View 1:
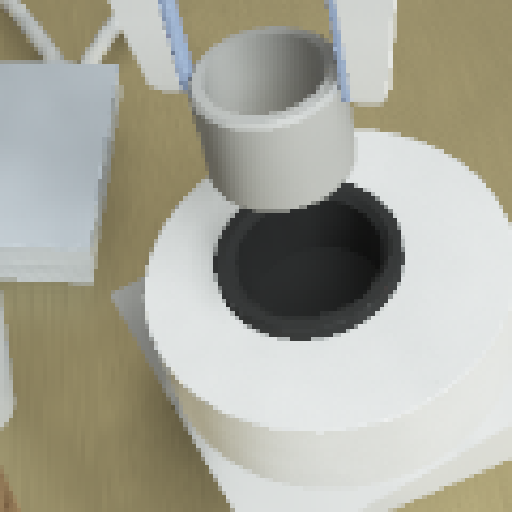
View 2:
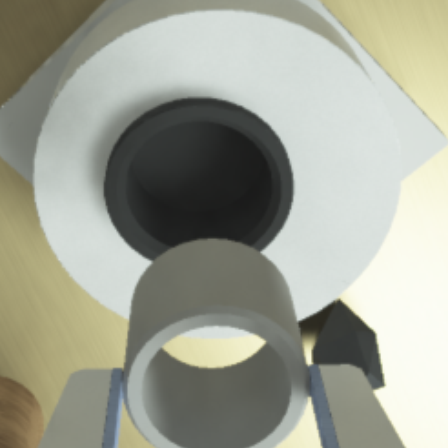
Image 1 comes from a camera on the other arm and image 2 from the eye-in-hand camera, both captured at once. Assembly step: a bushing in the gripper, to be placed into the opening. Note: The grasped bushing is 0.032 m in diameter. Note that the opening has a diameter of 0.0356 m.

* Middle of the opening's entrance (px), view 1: [307, 250]
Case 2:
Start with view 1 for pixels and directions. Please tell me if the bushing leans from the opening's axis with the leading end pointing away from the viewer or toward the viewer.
Toward
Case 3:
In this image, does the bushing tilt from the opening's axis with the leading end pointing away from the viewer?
No
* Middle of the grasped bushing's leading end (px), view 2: [211, 312]
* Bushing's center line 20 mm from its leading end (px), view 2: [215, 378]
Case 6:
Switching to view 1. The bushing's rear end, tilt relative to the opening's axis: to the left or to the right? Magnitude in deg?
Right, 1.5°
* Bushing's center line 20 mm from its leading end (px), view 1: [267, 86]
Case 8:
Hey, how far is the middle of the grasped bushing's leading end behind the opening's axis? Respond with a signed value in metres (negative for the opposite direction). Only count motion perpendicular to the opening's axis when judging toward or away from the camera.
-0.0052
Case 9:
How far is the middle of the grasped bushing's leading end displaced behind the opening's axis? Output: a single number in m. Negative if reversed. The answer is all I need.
-0.0052
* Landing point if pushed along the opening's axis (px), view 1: [308, 267]
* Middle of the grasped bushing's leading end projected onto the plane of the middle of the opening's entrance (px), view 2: [206, 210]
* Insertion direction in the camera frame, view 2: [-0.01, -0.33, 0.94]
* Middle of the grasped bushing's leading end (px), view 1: [282, 157]
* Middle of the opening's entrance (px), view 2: [199, 192]
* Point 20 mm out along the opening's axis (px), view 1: [294, 196]
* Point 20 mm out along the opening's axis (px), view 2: [201, 237]
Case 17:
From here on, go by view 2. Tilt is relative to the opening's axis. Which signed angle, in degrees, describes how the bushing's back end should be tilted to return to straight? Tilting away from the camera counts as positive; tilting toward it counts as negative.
+3.9°
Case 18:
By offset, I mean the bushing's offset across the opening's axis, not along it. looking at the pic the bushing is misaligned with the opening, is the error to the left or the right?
to the right
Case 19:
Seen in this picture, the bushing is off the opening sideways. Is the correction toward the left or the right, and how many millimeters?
Toward the left, 1.4 mm
